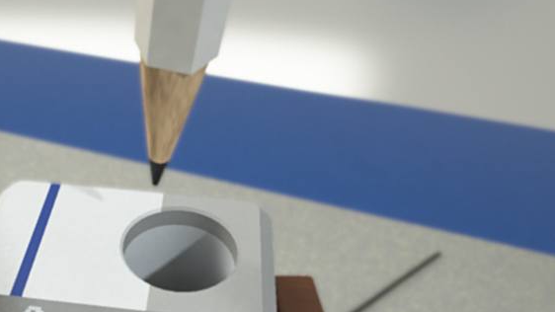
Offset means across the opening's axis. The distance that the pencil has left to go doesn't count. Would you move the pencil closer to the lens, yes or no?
Yes
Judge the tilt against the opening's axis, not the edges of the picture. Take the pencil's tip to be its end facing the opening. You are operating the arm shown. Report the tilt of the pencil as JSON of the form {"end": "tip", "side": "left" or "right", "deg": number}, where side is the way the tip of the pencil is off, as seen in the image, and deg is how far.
{"end": "tip", "side": "left", "deg": 4}
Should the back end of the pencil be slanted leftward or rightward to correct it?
It should be slanted leftward.
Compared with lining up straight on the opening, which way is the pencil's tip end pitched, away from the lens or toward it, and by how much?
Away from the lens, 7°
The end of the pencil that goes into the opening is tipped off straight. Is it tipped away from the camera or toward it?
away
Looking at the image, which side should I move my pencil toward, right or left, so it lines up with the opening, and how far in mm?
Right, 3.3 mm
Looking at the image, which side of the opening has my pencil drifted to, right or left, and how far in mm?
Left, 3.3 mm
